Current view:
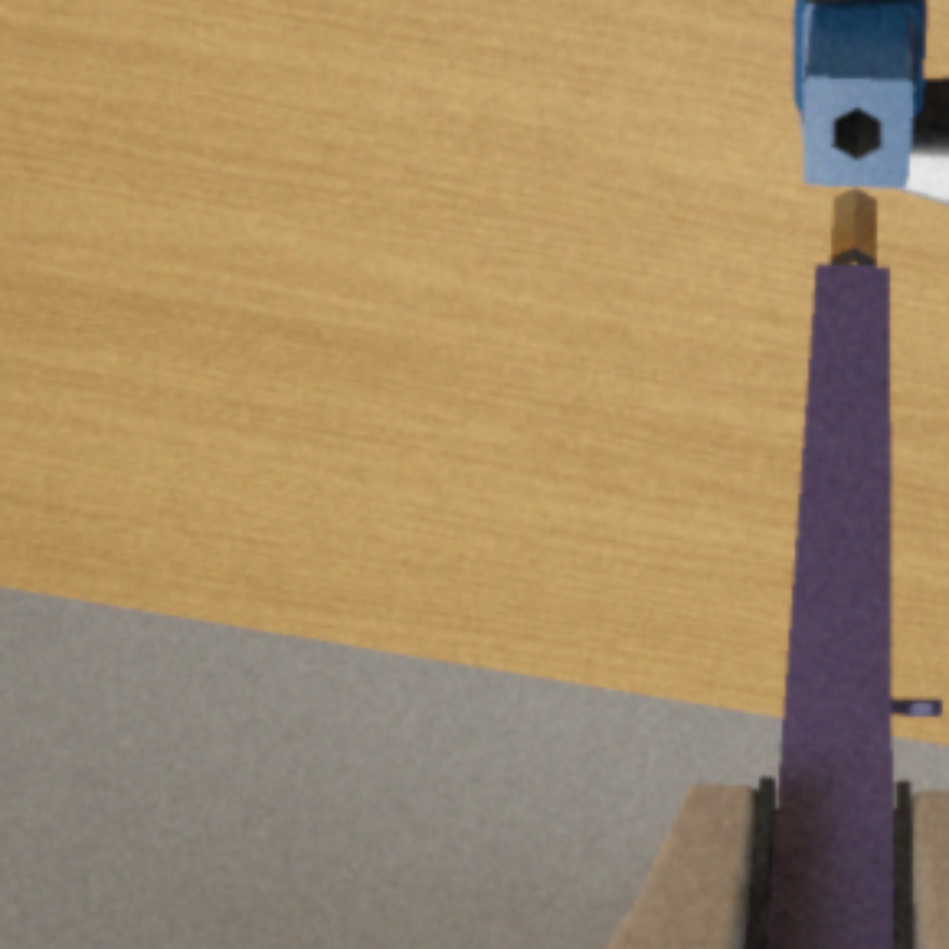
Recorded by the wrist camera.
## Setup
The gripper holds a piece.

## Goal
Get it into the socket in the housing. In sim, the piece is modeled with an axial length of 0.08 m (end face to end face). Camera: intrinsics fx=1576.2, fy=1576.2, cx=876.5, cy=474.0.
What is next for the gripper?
It's lined up and straight, so push it straight in.
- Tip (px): (855, 208)
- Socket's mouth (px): (857, 134)
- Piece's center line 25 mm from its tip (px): (848, 391)
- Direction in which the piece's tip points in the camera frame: [0.00, -0.59, 0.80]
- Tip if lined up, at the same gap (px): (854, 208)
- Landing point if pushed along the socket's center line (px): (857, 134)
